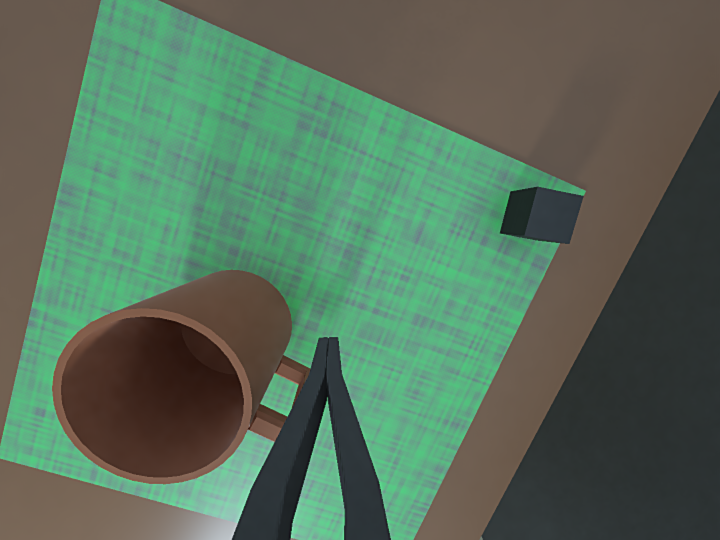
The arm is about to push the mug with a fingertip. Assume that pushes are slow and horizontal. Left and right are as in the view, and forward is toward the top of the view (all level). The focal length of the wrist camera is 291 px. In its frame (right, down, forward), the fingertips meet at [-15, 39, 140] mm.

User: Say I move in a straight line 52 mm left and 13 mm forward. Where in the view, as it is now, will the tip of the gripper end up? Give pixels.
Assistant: [216, 325]

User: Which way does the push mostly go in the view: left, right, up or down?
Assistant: left

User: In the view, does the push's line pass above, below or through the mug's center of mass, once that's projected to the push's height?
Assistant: Above it

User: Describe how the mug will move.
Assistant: It slides, and turns counterclockwise by about 20° (seen from above).

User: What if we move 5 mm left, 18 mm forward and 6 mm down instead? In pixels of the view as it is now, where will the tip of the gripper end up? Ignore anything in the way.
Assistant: [320, 309]

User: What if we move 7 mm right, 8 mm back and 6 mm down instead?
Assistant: [343, 359]

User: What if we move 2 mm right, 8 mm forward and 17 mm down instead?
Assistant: [334, 323]

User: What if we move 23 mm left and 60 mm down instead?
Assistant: [301, 312]
